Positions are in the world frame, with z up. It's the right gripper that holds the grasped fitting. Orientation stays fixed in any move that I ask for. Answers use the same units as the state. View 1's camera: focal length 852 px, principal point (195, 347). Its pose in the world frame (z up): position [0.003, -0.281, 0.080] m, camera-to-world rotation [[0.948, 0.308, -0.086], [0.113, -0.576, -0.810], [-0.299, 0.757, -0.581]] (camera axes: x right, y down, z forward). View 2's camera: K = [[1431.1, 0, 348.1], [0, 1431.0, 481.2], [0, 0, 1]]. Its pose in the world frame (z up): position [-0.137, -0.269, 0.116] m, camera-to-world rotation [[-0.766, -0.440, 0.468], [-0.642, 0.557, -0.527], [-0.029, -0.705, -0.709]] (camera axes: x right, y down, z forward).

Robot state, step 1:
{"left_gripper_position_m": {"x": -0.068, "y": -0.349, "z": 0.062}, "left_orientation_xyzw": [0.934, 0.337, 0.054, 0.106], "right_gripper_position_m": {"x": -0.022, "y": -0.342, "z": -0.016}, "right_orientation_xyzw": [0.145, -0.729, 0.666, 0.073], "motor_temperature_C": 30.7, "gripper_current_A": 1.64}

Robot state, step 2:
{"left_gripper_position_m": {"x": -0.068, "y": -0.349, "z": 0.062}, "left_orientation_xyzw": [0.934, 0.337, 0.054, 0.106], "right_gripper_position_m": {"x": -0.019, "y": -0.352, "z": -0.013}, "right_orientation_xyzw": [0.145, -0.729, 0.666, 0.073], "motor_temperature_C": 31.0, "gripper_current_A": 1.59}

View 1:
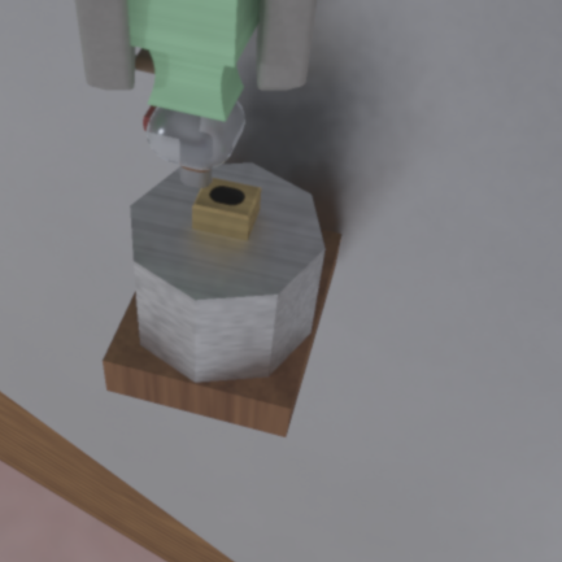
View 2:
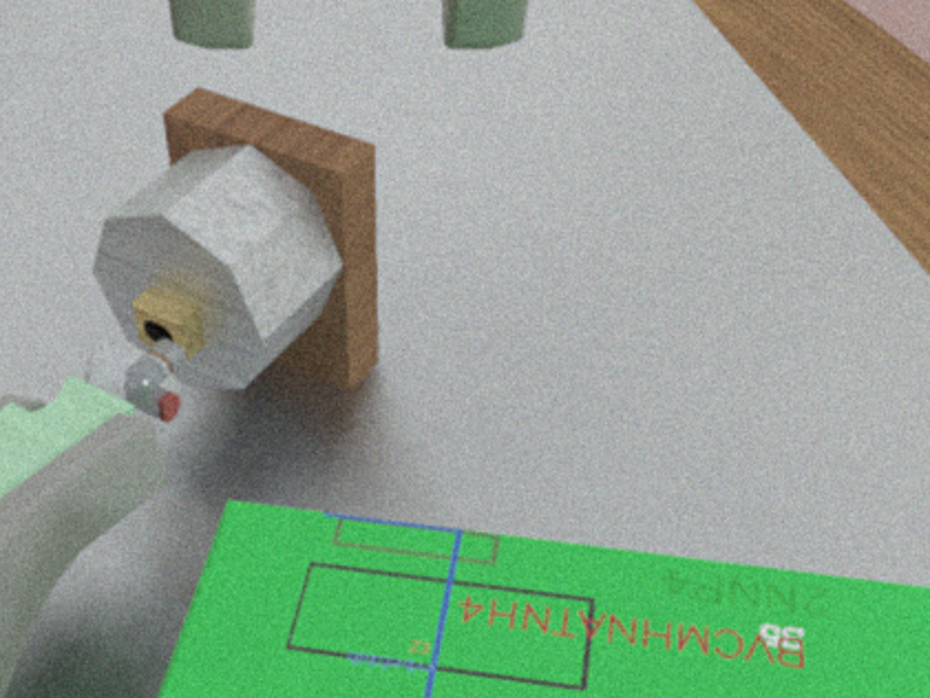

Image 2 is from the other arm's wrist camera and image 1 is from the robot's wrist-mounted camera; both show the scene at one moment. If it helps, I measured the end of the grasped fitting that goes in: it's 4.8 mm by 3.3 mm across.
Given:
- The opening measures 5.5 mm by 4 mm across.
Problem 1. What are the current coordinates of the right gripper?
{"x": -0.019, "y": -0.352, "z": -0.013}
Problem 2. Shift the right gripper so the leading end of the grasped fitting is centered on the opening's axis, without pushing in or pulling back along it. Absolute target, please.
{"x": -0.014, "y": -0.351, "z": -0.014}
